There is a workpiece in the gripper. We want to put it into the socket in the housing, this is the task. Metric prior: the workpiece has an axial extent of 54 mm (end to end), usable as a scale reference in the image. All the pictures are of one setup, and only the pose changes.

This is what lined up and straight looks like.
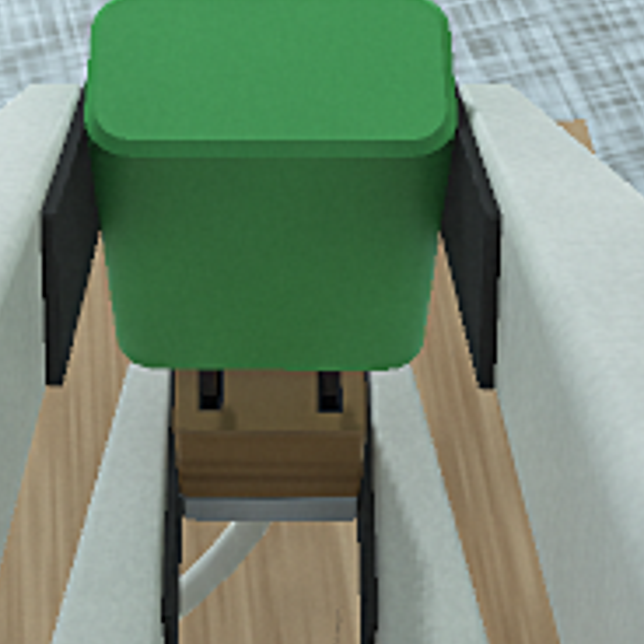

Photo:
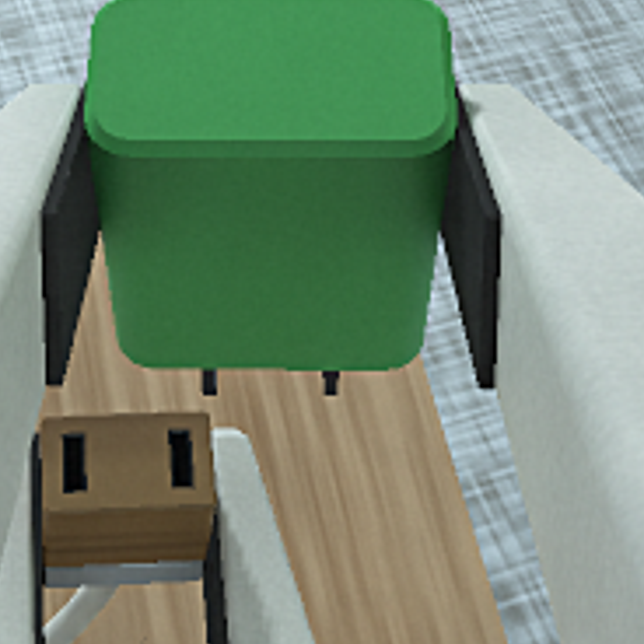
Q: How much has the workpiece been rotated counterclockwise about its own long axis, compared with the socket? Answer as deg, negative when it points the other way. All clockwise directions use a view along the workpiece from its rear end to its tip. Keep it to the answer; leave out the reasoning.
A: -6

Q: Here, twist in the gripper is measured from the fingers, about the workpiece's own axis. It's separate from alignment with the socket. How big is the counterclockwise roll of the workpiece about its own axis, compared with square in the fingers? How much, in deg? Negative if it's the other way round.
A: 0

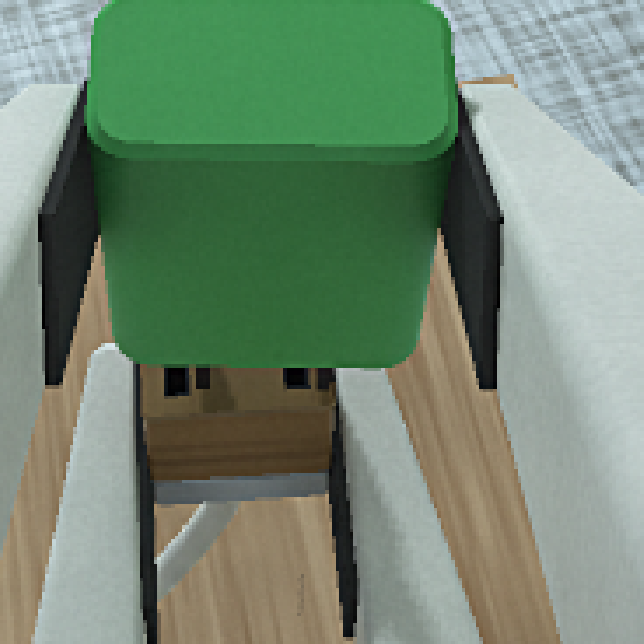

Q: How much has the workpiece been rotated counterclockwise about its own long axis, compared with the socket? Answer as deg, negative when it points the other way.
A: -4

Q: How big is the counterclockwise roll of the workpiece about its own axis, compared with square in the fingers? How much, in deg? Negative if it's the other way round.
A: 0

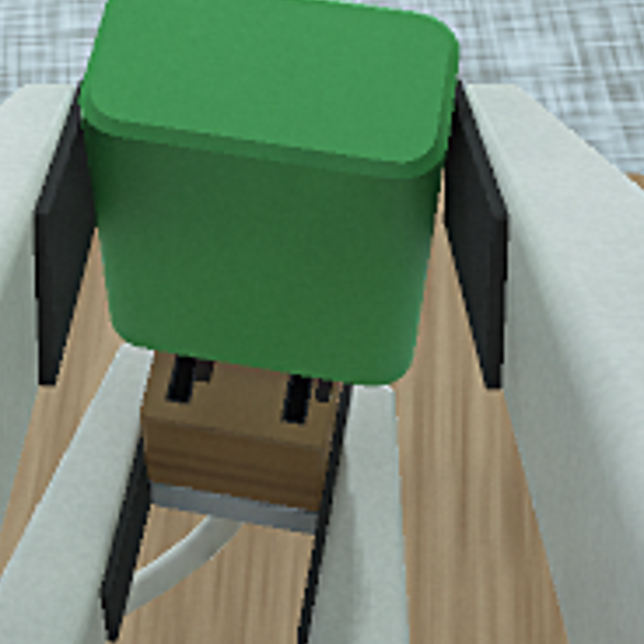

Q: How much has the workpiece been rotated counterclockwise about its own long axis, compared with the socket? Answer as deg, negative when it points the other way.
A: 0

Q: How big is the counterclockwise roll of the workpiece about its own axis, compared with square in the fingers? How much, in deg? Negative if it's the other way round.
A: -10

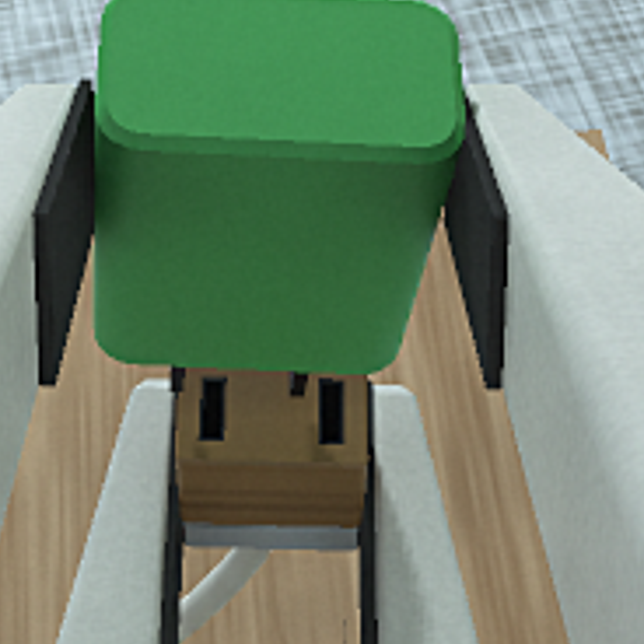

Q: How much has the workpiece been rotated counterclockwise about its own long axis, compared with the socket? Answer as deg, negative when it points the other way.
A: +1

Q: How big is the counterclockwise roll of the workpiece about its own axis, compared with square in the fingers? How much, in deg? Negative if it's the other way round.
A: 0

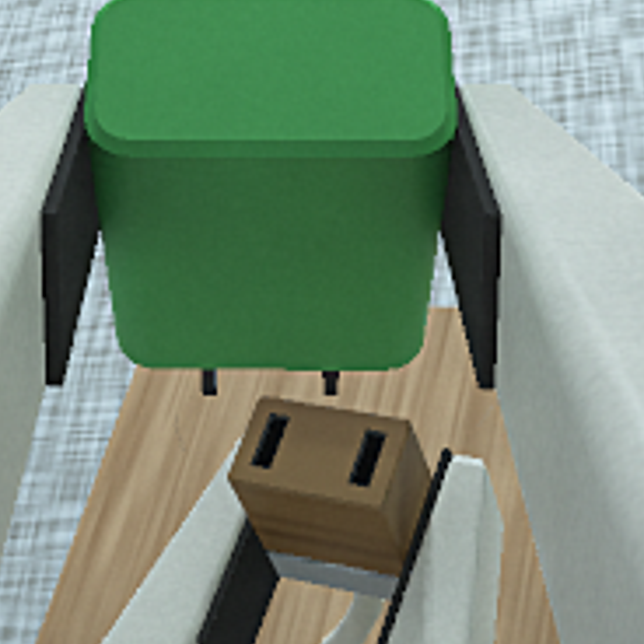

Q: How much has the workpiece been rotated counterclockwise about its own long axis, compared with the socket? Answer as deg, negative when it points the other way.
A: +19

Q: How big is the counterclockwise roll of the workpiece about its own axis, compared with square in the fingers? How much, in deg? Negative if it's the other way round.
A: 0

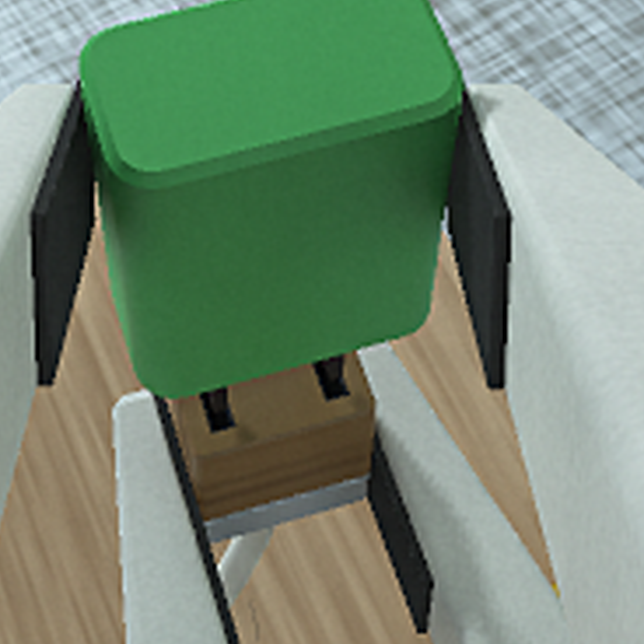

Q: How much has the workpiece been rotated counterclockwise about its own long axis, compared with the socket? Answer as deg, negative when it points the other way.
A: 0

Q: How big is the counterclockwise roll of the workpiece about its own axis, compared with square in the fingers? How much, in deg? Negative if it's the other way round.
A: +17

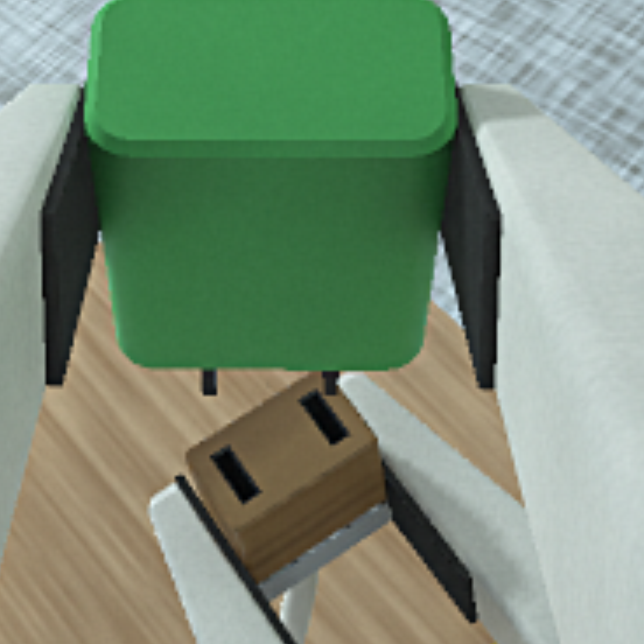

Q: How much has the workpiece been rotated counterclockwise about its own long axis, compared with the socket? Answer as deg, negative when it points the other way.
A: -33

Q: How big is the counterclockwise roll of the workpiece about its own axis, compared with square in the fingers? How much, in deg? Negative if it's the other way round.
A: 0
